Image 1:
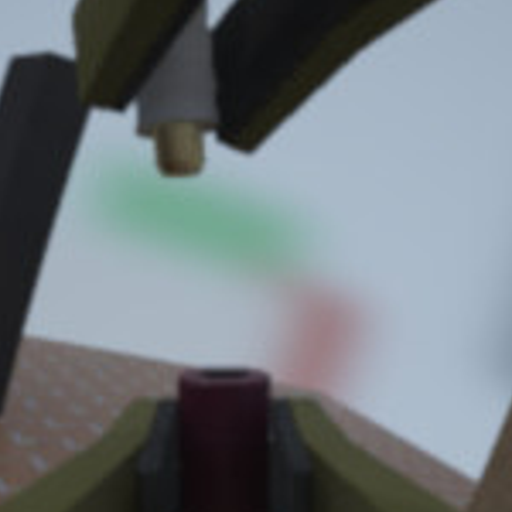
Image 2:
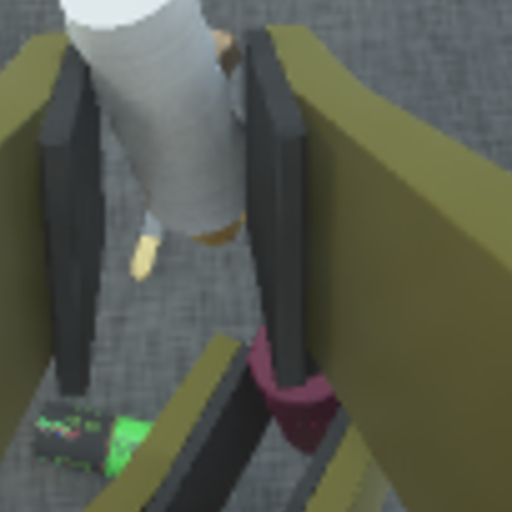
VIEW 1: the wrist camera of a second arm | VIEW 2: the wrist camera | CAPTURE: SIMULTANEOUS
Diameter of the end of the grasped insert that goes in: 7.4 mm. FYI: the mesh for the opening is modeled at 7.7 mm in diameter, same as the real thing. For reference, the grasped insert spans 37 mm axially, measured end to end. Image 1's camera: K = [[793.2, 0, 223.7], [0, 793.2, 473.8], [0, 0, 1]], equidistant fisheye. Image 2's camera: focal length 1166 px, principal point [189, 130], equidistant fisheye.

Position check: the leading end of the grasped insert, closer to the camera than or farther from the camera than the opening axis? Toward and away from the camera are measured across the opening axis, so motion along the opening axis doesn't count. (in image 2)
Farther
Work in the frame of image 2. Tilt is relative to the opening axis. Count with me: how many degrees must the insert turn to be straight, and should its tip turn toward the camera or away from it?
8 degrees, away from the camera.
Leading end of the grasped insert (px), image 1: [181, 174]
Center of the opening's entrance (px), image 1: [224, 374]
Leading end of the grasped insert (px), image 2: [218, 225]
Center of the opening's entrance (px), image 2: [301, 353]
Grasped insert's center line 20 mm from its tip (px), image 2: [171, 107]
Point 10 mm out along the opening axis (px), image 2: [289, 323]
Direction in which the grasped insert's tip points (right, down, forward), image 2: [0.25, 0.65, 0.72]
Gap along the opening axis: 30 mm
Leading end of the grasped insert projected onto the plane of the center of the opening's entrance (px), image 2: [264, 330]
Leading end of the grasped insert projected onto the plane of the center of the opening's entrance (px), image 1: [183, 372]
